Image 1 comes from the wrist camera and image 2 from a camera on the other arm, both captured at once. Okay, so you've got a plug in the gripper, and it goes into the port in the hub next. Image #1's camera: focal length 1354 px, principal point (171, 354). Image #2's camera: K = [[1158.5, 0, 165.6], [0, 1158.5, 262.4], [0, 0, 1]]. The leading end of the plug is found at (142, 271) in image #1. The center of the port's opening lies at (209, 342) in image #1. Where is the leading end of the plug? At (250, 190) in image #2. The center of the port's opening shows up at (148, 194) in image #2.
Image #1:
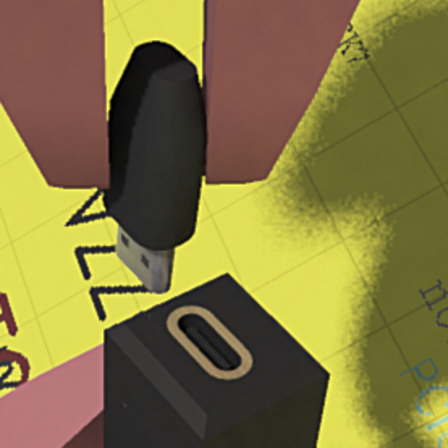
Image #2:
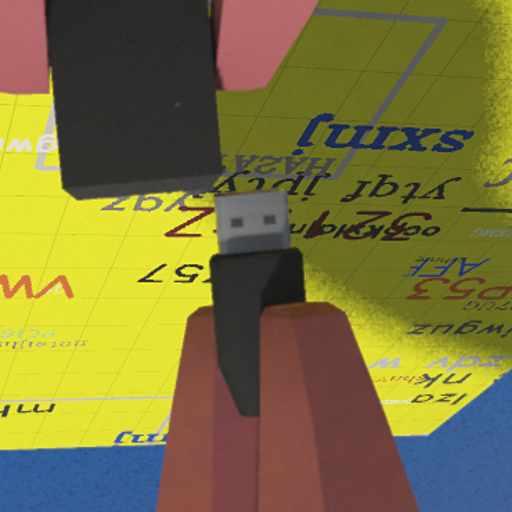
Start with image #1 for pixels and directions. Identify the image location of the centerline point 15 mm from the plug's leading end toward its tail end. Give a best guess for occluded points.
(155, 154)
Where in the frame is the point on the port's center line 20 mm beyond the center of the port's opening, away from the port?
(222, 187)
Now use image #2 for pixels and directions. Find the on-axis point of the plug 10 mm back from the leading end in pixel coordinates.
(257, 278)
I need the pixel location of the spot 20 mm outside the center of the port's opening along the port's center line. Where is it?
(164, 369)
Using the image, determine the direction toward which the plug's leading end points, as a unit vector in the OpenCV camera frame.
[-0.09, -0.99, -0.13]
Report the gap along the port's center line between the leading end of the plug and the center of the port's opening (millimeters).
1 mm
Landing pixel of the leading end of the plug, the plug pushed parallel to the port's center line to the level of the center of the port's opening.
(249, 185)
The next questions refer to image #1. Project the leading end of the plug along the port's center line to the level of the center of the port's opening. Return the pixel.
(142, 275)
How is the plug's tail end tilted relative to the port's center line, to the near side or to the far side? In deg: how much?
far side, 2 deg
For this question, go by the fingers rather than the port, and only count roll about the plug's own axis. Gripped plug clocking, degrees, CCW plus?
+32°
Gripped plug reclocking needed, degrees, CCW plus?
-32°
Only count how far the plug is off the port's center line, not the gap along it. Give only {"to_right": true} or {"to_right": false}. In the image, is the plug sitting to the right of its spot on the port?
{"to_right": false}
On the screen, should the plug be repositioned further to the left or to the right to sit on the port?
It should be repositioned further to the right.
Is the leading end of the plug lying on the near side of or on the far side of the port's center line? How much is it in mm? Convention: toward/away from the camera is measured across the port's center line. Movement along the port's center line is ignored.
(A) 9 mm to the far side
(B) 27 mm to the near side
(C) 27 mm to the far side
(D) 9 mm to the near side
A
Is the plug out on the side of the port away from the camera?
Yes
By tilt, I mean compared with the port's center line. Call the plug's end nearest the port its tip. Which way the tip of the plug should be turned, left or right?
It should be turned to the right.
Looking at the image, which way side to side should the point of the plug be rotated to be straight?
Right
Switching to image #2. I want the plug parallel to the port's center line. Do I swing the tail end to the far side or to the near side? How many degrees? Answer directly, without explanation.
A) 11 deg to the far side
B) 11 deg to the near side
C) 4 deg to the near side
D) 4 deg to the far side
C
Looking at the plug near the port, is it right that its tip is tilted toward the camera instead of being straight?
Yes
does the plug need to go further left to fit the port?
yes
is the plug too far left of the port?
no
